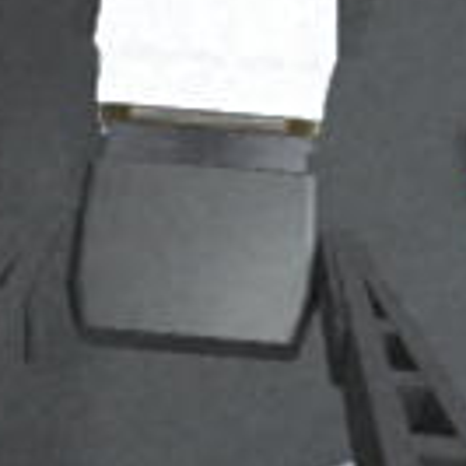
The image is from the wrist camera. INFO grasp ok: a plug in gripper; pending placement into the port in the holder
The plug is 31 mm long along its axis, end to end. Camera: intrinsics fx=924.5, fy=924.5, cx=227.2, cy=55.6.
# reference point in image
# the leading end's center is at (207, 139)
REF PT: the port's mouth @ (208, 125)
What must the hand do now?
It's lined up and straight, so slide it straight in.
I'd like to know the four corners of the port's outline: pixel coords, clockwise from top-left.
(107, 104), (310, 122), (304, 145), (110, 129)
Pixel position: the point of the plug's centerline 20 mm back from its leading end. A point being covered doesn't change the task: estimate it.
(195, 264)
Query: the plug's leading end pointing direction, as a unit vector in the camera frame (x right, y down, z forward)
[0.07, -0.84, 0.54]
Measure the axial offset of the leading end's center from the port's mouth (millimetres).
2.3
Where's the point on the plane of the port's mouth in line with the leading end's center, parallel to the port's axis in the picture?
(208, 125)
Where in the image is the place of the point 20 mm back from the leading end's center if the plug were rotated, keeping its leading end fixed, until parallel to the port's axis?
(195, 264)
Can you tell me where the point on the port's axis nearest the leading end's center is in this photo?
(207, 139)
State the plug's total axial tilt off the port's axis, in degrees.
0
